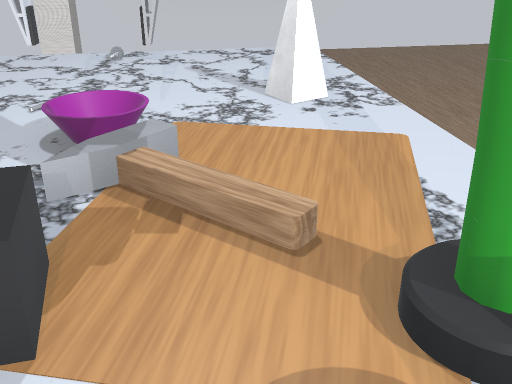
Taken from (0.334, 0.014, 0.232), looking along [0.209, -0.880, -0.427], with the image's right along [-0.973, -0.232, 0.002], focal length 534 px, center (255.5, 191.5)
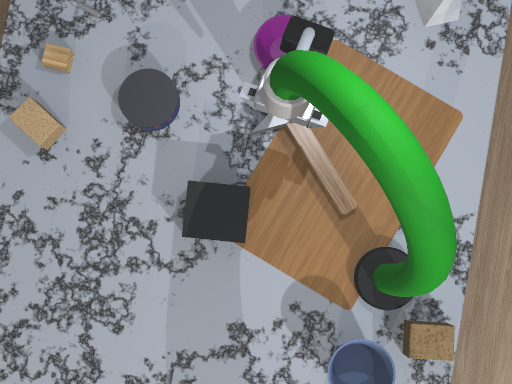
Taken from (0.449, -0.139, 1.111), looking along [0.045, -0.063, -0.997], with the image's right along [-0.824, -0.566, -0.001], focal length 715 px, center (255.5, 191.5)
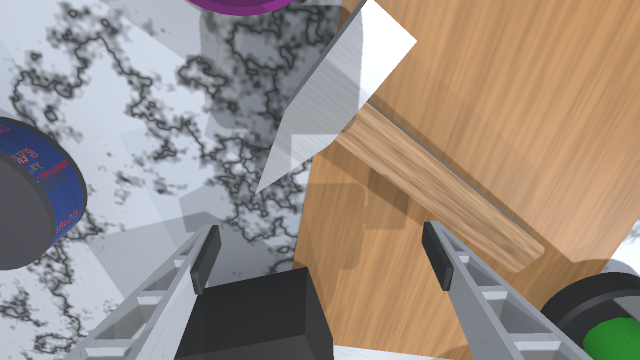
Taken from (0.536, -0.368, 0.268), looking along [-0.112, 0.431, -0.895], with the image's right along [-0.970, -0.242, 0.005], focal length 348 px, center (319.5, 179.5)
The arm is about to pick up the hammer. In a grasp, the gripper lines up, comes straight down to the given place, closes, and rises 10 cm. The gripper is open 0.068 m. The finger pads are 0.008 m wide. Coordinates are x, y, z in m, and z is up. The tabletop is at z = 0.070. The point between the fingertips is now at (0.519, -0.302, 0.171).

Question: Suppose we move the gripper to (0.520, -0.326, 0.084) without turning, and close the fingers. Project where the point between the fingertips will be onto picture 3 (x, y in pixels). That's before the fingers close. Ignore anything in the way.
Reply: (329, 101)

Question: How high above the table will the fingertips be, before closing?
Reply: 0.014 m

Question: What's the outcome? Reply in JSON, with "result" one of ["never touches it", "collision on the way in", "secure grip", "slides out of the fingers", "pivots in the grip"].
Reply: {"result": "secure grip"}
